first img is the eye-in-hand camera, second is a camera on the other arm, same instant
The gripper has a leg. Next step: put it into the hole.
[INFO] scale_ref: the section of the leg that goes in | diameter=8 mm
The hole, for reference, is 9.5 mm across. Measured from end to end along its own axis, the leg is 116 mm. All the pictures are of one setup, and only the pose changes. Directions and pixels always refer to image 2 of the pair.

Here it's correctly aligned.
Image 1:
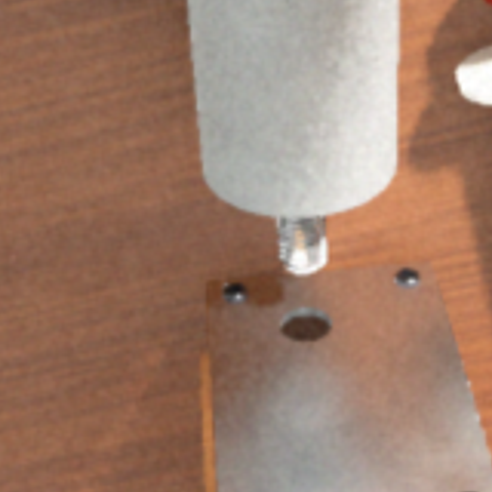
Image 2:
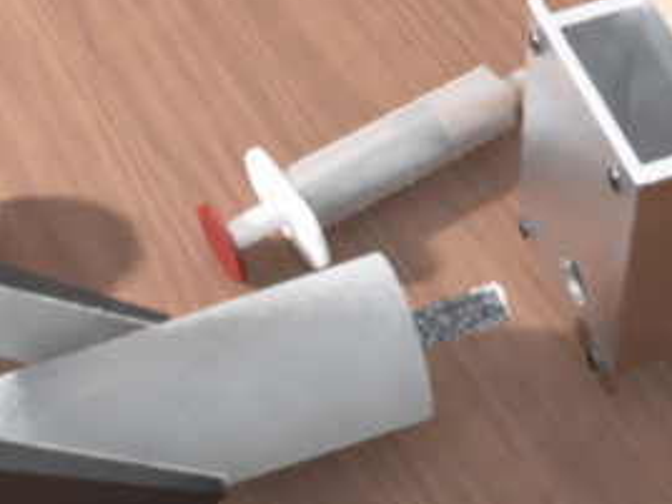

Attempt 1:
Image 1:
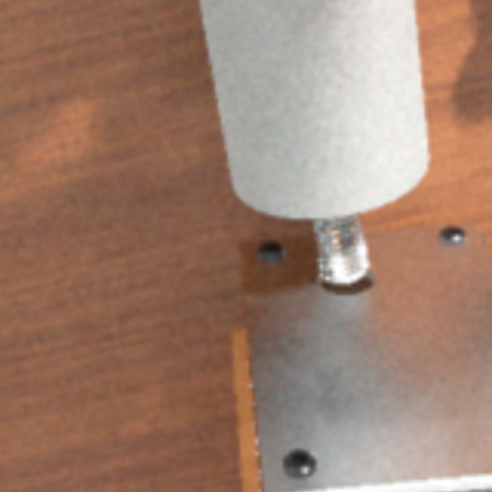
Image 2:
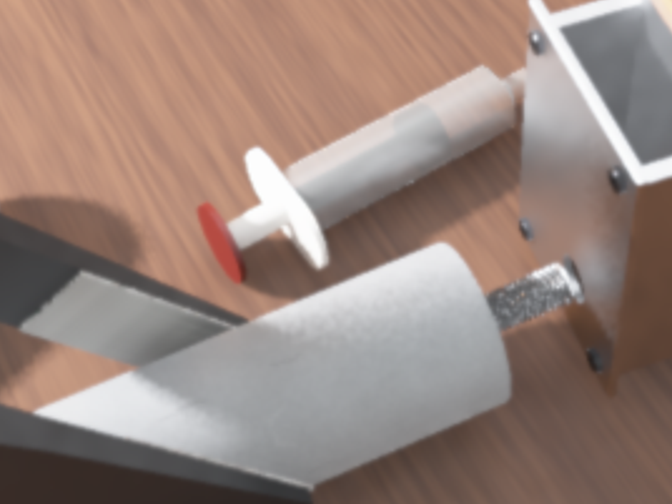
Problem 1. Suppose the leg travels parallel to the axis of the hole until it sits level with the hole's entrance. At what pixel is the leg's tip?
[574, 279]
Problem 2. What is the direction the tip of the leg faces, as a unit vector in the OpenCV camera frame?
[0.90, -0.33, 0.28]

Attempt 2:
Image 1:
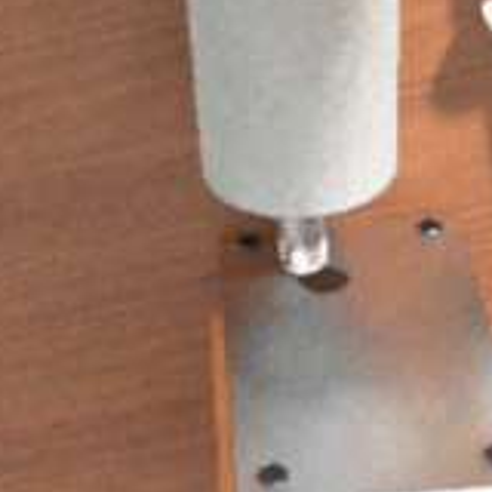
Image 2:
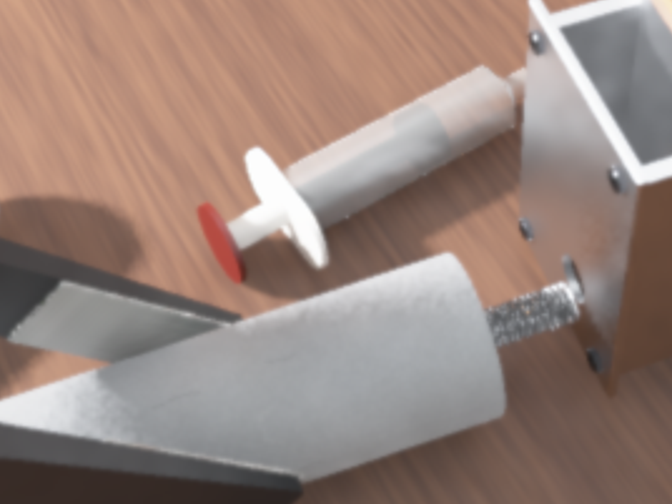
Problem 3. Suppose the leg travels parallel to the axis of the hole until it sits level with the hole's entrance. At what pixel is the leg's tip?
[579, 298]
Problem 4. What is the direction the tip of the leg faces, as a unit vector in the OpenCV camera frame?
[0.94, -0.27, 0.21]

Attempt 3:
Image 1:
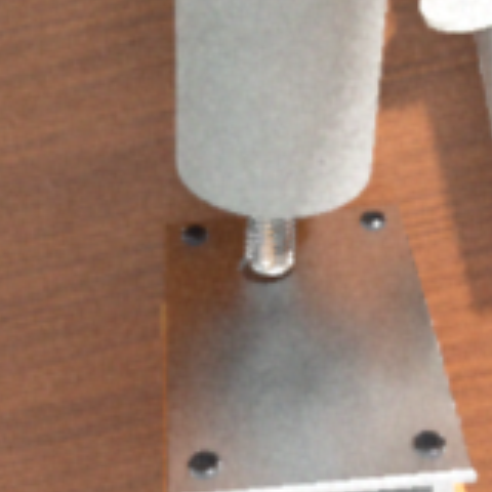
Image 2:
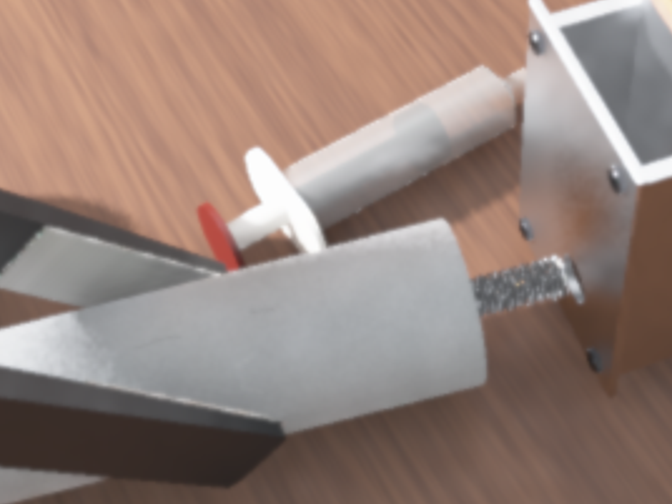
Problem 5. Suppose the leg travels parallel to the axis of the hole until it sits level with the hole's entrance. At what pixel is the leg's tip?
[572, 272]
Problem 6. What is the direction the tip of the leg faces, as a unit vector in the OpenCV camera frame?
[0.96, -0.21, 0.16]

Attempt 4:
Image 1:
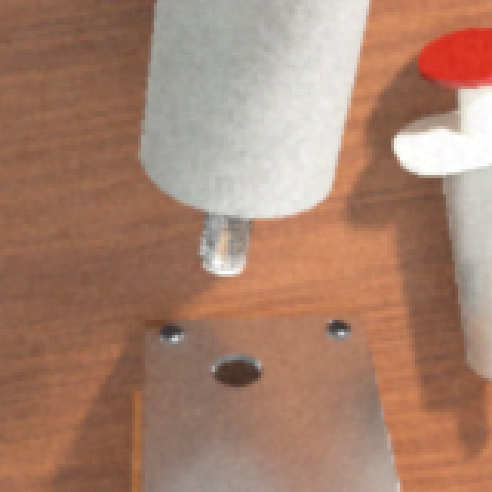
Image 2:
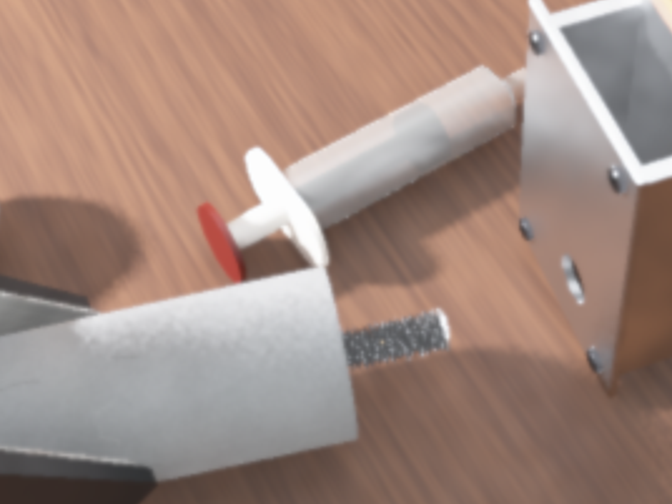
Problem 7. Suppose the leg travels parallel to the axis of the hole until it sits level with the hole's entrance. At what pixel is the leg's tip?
[580, 284]
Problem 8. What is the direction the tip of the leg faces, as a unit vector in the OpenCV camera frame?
[0.97, -0.18, 0.13]
